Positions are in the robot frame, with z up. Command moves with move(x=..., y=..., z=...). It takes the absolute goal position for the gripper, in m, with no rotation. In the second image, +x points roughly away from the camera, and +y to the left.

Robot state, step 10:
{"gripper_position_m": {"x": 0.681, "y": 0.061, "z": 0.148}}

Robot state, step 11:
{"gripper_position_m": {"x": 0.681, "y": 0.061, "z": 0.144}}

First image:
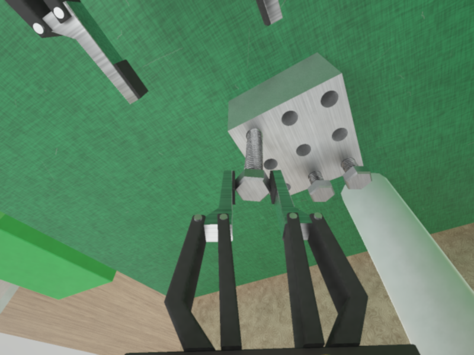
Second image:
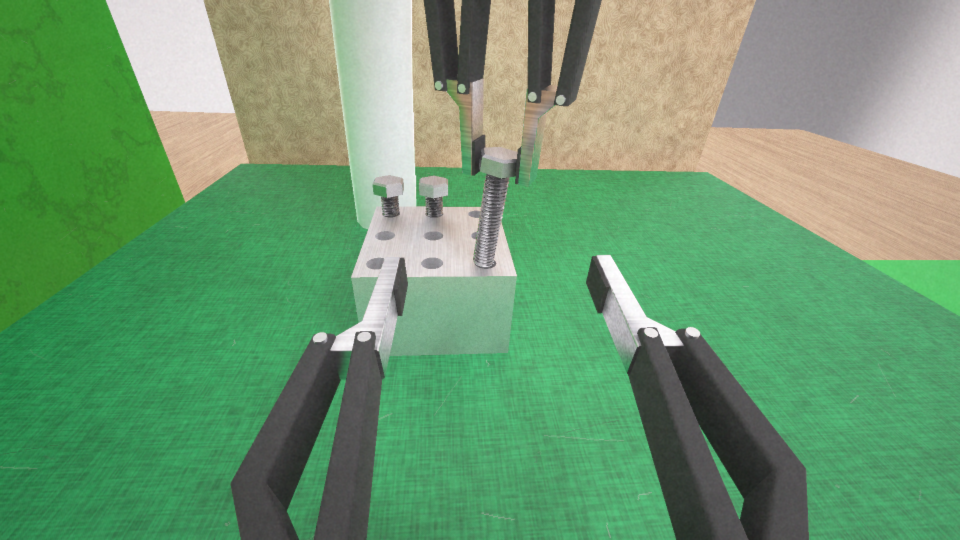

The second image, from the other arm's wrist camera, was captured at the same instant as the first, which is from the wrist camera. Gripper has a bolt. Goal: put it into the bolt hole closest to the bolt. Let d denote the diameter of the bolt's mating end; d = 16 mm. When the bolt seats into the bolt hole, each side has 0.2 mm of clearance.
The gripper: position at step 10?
{"x": 0.681, "y": 0.061, "z": 0.148}
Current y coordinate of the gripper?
0.061 m
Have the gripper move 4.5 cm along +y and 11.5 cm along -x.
move(x=0.566, y=0.106, z=0.144)
